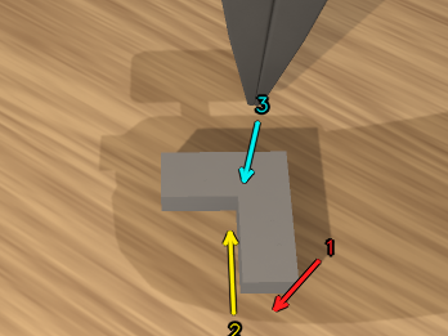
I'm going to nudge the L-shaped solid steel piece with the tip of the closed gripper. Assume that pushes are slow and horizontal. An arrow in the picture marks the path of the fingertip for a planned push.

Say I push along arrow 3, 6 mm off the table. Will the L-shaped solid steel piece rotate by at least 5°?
No
